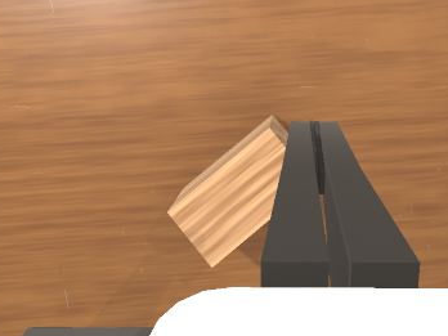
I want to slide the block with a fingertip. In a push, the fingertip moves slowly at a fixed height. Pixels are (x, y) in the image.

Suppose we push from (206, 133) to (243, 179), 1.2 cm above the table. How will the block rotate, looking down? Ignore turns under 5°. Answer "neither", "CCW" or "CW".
neither
